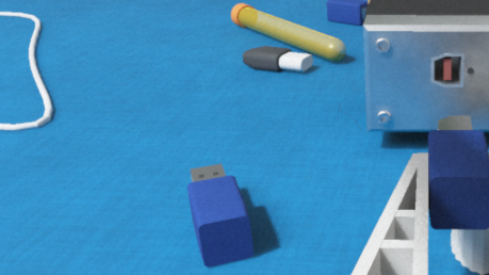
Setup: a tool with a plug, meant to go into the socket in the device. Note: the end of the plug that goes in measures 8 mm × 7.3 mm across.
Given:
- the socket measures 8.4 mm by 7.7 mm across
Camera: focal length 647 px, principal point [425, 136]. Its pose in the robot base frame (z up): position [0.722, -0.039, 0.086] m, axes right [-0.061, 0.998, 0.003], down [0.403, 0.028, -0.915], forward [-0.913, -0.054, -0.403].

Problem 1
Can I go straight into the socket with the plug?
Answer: Yes. It's lined up and straight, so push it straight in.

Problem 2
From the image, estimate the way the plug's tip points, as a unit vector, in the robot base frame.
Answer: [-1.00, -0.06, 0.00]

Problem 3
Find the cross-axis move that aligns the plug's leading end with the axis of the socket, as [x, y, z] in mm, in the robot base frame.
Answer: [0.0, -0.1, 0.1]

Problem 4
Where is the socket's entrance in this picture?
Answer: [447, 70]

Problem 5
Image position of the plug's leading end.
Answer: [453, 131]

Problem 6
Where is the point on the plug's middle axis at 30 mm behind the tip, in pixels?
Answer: [460, 195]

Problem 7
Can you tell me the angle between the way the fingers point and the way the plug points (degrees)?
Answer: 1°

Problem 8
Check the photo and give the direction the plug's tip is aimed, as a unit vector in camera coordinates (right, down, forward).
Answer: [0.00, -0.40, 0.92]

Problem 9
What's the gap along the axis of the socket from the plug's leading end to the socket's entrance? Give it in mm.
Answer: 44.4 mm

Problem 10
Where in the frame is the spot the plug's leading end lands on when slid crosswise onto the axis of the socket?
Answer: [452, 131]

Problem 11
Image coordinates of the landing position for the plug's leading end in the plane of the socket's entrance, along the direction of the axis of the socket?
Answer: [447, 70]
